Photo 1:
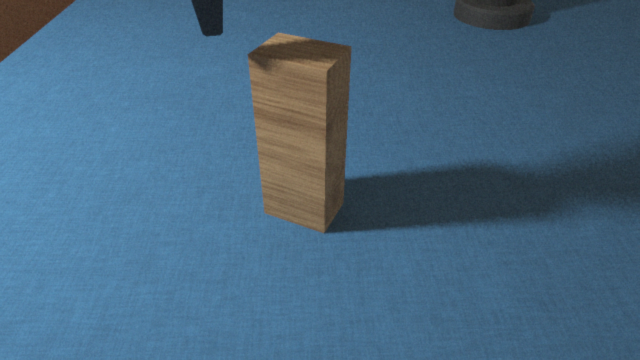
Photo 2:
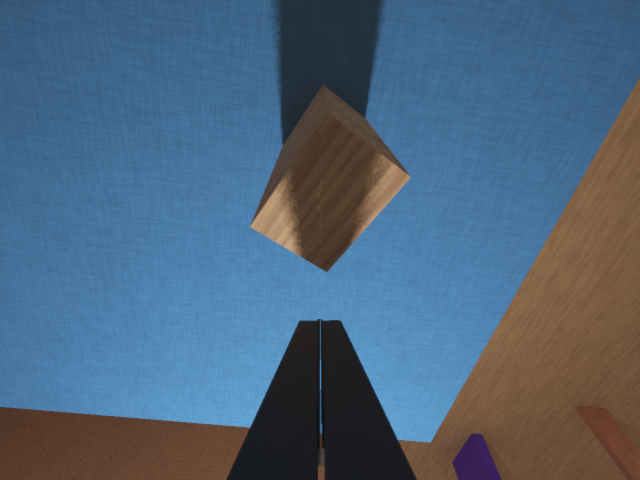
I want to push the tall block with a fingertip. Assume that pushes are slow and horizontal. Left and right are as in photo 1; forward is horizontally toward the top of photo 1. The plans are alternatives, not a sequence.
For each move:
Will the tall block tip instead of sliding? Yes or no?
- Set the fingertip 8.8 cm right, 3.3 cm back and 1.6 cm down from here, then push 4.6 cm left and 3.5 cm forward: Yes
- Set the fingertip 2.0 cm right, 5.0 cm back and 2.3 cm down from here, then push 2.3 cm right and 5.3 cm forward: Yes
